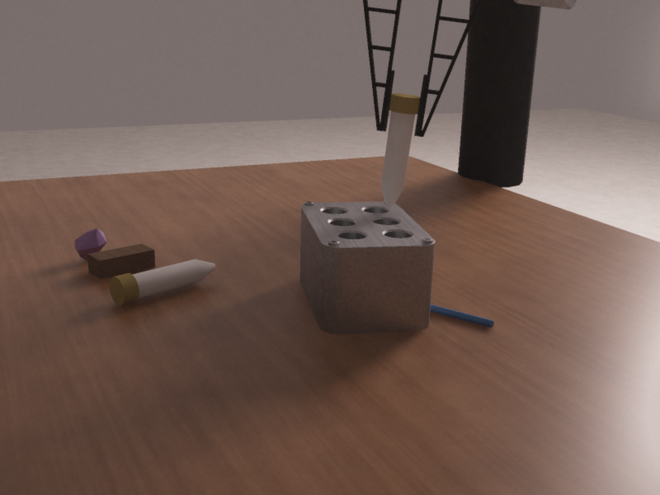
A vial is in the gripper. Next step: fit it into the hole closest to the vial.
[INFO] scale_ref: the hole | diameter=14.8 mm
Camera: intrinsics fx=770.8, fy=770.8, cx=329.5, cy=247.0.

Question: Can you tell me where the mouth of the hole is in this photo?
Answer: (375, 209)
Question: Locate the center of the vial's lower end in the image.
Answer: (389, 207)
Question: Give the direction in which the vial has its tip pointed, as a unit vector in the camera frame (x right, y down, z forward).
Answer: [-0.12, 0.94, 0.31]
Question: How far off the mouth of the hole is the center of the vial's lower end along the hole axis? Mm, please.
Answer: 1.6 mm
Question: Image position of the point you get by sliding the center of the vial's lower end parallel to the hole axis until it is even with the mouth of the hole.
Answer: (388, 210)
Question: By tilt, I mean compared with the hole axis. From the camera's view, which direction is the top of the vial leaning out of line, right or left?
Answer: Right
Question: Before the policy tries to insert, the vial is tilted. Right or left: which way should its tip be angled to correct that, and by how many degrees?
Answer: Right, 5 degrees
